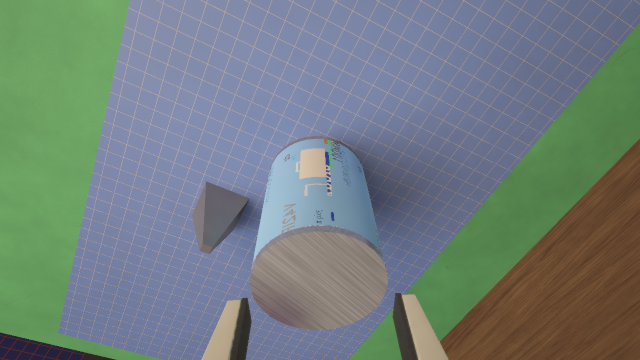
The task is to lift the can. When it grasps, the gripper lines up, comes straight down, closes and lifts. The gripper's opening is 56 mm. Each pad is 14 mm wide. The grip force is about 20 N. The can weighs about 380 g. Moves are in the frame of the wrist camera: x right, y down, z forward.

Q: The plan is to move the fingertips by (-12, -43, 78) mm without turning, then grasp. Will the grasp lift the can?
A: No

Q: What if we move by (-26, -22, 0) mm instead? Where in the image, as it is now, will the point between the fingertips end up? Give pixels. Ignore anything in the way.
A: (254, 249)

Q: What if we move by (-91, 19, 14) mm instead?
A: (109, 340)

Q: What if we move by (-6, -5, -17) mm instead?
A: (306, 307)

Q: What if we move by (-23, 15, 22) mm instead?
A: (270, 324)

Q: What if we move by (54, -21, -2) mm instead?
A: (461, 254)

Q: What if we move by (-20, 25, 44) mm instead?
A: (281, 327)

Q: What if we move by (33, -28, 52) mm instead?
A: (383, 221)
